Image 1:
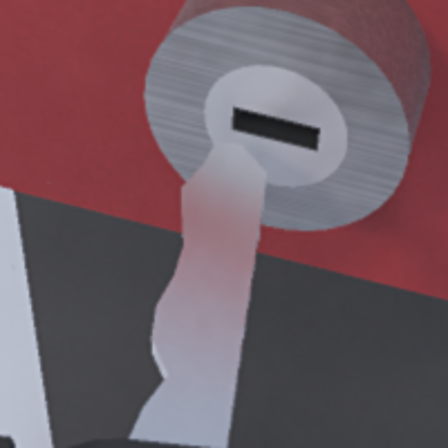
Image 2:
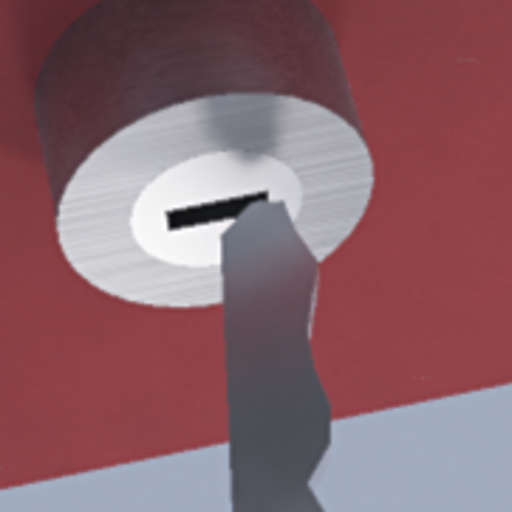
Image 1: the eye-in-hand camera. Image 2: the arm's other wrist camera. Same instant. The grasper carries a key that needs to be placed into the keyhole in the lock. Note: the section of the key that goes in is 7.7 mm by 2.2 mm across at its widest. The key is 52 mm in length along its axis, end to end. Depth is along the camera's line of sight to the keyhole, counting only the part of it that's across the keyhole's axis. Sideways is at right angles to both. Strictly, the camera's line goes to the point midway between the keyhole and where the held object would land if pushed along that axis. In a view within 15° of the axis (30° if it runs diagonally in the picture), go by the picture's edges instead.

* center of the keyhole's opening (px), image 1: (275, 128)
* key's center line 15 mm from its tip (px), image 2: (279, 369)
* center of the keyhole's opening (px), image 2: (217, 210)
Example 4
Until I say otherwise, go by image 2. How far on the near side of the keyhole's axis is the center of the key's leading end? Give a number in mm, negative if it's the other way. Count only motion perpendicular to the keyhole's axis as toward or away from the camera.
2
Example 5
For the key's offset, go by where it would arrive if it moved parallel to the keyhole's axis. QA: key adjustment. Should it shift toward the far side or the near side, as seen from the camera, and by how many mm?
Far side, 2 mm
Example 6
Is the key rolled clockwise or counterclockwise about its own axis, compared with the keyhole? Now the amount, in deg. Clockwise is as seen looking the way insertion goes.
0°
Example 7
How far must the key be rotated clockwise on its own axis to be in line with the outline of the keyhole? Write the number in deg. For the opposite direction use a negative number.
0
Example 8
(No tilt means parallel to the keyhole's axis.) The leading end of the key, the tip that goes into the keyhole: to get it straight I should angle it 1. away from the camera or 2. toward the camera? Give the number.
2
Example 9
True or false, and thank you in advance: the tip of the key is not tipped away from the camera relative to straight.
False
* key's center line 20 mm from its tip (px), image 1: (197, 327)
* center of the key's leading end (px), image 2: (269, 211)
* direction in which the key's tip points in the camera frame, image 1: [0.05, -0.83, 0.56]
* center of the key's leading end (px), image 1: (228, 151)
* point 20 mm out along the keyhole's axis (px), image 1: (211, 278)
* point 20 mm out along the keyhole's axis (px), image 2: (271, 429)
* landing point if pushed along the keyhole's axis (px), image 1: (235, 135)
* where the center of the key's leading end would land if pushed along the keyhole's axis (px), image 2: (262, 185)
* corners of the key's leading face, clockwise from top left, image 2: (253, 202), (283, 200), (284, 220), (255, 222)
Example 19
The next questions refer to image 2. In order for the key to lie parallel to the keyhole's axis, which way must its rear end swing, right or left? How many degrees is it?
9° right
